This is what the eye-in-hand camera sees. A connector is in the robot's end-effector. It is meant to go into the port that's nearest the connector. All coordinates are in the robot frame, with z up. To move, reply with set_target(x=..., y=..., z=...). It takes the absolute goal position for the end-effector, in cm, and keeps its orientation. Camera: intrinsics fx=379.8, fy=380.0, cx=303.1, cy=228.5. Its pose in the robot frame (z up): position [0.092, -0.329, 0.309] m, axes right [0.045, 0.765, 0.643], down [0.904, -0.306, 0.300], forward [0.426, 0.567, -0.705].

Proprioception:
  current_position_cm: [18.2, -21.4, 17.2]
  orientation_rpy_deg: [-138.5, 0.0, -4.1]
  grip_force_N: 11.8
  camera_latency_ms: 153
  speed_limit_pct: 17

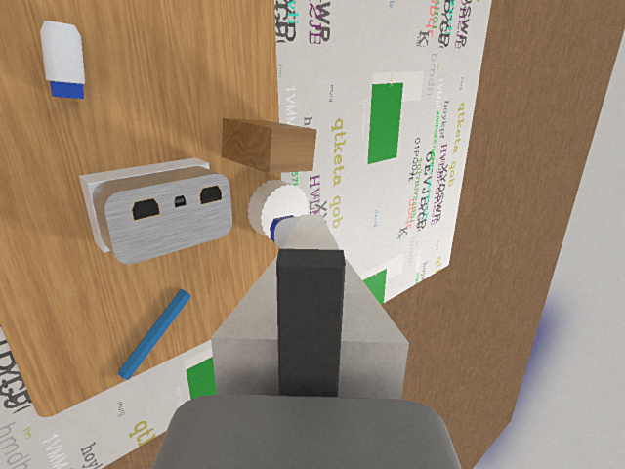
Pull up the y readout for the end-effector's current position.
-21.4

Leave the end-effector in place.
set_target(x=18.2, y=-21.4, z=17.2)

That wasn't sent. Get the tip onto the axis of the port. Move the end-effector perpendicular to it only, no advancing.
set_target(x=18.6, y=-21.3, z=17.2)
